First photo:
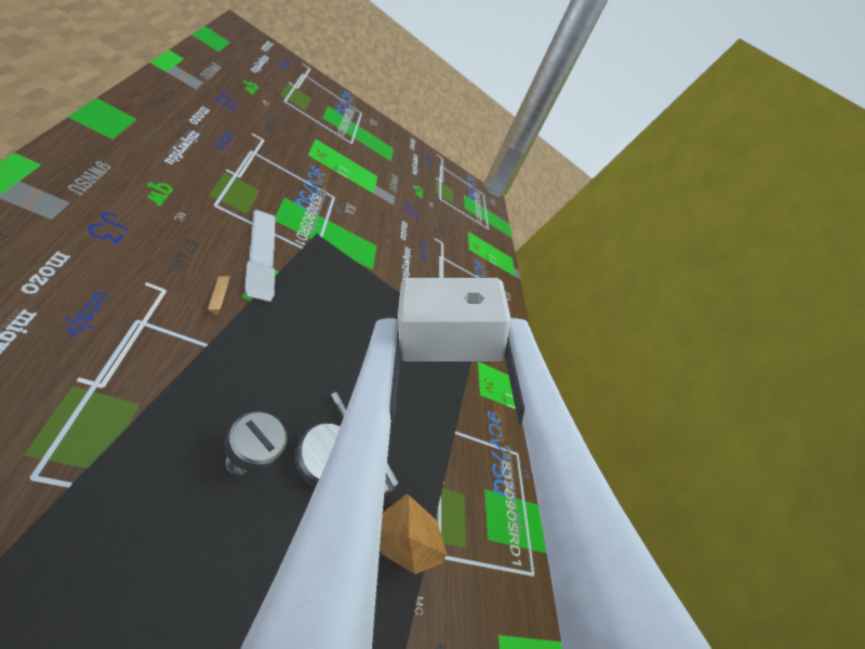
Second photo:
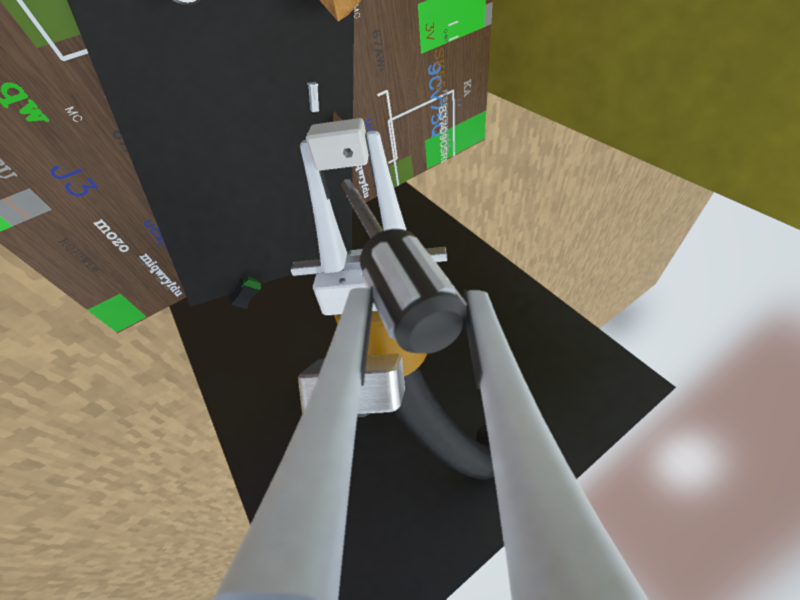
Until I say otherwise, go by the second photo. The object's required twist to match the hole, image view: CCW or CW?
CCW
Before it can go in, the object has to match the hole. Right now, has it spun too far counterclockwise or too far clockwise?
clockwise
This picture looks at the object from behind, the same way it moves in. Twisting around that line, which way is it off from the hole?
Clockwise.
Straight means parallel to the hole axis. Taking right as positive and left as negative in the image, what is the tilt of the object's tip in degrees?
-18.9°
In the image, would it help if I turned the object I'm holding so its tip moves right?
Yes
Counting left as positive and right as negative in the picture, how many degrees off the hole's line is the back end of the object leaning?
-18.9°
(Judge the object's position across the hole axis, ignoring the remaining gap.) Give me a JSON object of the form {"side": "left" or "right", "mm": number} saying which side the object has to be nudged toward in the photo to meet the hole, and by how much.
{"side": "left", "mm": 2.8}
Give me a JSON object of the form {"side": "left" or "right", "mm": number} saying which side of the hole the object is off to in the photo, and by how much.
{"side": "right", "mm": 2.8}
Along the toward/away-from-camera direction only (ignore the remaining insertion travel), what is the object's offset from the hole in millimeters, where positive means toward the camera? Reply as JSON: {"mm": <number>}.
{"mm": -0.7}
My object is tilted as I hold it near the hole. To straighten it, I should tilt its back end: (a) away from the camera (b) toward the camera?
a
